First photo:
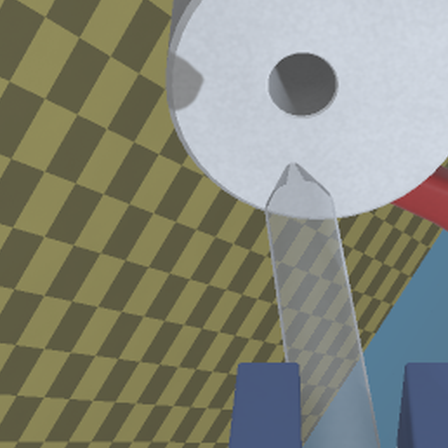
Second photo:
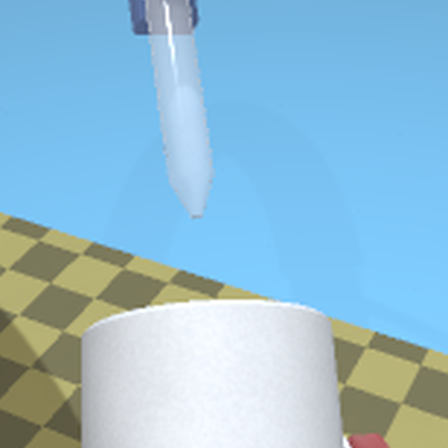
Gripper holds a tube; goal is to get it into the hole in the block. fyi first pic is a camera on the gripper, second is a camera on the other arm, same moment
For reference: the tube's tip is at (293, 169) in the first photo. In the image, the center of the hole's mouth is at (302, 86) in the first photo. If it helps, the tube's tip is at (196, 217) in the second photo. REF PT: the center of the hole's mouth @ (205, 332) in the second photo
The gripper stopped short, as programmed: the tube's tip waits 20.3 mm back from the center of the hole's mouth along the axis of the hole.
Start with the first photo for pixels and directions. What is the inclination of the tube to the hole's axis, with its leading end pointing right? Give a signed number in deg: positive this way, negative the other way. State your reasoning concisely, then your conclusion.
Leading end at (293, 169)
30 mm back along its center line: (322, 349)
If it were straight, that would be at (298, 324)
The difference has a component of 23.4 px right
At about 9.66 px/mm, that's 23.4 / 9.66 = 2.4 mm
Its back end leans asin(2.4 / 30) = 5° that way, so its leading end points left
Answer: -5
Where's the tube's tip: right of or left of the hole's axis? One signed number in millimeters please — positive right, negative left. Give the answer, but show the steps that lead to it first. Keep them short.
Leading end at (293, 169), hole at (302, 86)
Gap along the axis ≈ 20.3 mm
Pushed straight in, it lands at (290, 86)
Its miss has a component of 11.7 px left
Scale that way ≈ 7.72 px/mm
Offset = 11.7 / 7.72 = 1.5 mm
Answer: -1.5
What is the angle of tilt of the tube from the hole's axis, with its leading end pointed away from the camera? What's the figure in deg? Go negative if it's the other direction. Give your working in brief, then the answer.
If it were straight, the tube would be seen about 31° from end-on
It's seen about 38° from end-on
Its back end leans 38 - 31 = 7° away from the camera, so its leading end points towards the camera
Answer: -7
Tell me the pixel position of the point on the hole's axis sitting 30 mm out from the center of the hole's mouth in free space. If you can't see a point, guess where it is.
(308, 214)
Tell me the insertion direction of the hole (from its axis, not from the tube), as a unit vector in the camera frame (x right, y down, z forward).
[0.00, -0.68, 0.73]
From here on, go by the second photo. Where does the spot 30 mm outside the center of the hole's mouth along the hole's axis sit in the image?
(197, 162)
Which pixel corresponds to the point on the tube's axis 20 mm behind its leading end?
(181, 108)
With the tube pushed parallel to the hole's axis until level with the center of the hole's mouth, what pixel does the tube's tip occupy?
(202, 334)
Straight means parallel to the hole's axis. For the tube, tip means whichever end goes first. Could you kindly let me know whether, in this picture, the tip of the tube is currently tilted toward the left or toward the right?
The tip is tilted toward the right.
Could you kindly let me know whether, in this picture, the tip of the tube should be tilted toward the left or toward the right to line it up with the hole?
The tip should be tilted toward the left.
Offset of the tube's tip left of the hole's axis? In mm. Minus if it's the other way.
0.5
